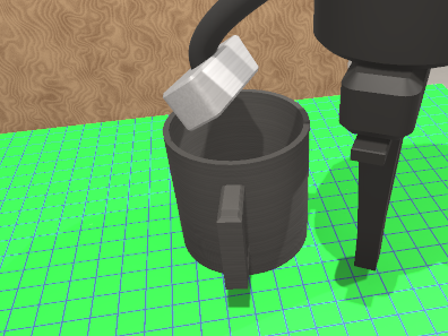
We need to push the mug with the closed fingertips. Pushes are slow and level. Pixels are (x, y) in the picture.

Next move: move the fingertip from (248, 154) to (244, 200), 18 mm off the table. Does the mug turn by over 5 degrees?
No.
